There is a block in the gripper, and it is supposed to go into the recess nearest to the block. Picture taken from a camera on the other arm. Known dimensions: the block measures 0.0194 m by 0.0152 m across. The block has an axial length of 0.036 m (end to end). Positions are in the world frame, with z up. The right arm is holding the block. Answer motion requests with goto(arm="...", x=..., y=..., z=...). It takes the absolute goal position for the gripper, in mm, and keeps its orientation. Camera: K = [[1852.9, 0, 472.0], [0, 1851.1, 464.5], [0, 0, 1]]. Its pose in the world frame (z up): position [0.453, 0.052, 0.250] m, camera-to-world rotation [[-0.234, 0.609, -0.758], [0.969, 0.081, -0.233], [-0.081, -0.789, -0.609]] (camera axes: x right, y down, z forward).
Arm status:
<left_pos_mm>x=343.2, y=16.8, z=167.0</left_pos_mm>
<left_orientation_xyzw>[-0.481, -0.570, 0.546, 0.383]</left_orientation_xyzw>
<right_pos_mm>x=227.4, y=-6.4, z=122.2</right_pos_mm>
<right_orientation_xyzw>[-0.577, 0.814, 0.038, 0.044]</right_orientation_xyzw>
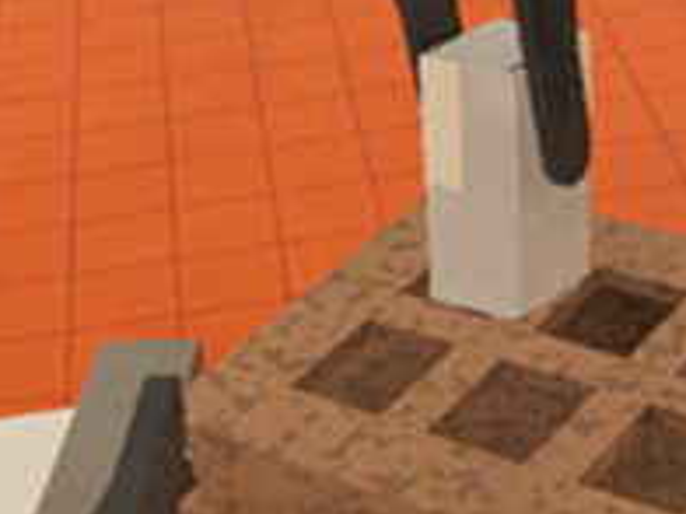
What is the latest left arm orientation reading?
[-0.481, -0.570, 0.546, 0.383]
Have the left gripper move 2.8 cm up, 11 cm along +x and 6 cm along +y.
goto(arm="left", x=453.2, y=76.8, z=195.0)
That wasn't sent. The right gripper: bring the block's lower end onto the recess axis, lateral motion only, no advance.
goto(arm="right", x=230.6, y=-6.9, z=122.2)
